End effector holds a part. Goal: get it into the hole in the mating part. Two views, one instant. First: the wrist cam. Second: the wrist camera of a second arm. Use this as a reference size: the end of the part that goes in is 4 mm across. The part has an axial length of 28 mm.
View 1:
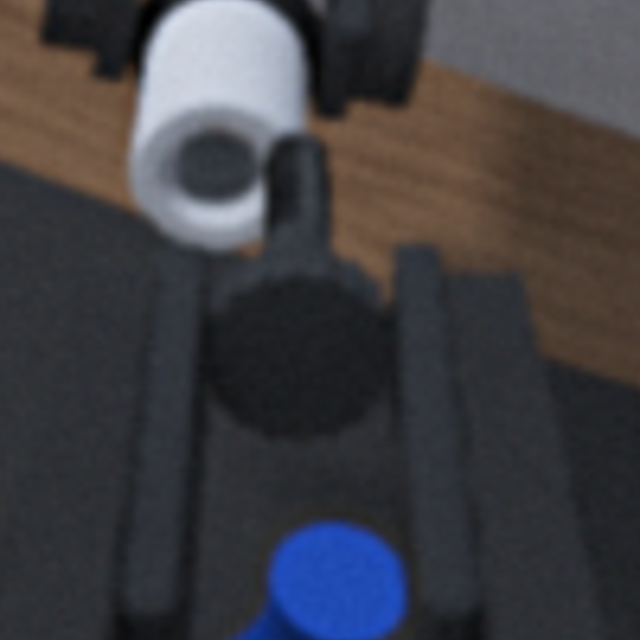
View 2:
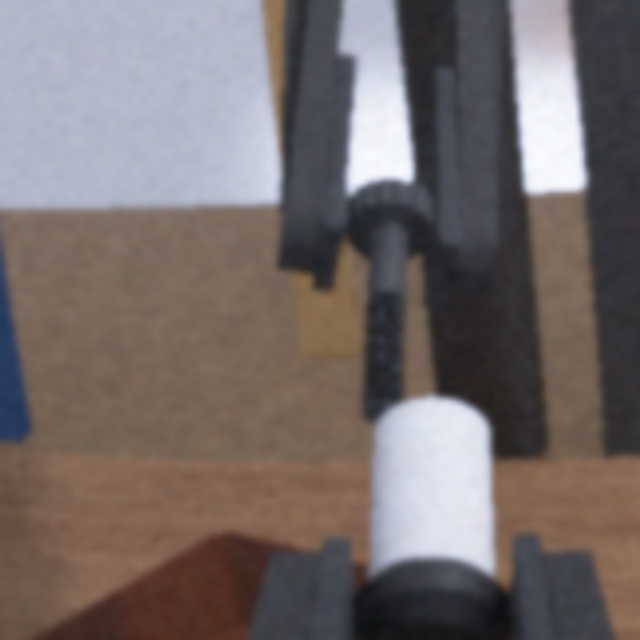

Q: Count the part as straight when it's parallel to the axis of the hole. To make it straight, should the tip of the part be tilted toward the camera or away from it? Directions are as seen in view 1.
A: The tip should be tilted 3° toward the camera.
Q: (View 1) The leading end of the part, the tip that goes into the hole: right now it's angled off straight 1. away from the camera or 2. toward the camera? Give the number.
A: 1
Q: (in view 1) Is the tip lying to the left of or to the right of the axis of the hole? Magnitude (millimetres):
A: 5 mm right
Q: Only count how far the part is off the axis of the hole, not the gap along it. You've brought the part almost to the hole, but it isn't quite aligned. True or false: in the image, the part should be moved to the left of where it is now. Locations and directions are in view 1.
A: True
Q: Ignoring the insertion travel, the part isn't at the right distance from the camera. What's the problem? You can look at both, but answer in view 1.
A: It's too close to the camera.
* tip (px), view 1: (297, 158)
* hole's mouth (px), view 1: (216, 176)
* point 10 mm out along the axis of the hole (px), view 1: (210, 250)
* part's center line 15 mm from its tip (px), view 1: (297, 257)
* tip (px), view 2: (382, 414)
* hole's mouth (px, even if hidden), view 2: (431, 432)
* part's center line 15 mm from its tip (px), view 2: (386, 296)
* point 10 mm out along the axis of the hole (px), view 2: (431, 355)
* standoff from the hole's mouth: 0 mm
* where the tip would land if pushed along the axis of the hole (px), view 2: (382, 416)
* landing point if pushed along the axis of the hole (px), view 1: (297, 156)
